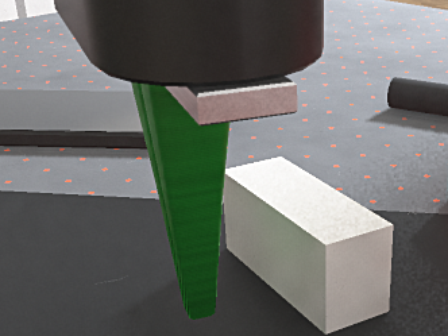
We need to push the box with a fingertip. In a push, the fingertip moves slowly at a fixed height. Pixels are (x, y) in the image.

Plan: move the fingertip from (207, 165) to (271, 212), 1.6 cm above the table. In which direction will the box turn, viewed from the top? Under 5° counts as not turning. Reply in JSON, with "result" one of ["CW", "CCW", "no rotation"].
{"result": "no rotation"}
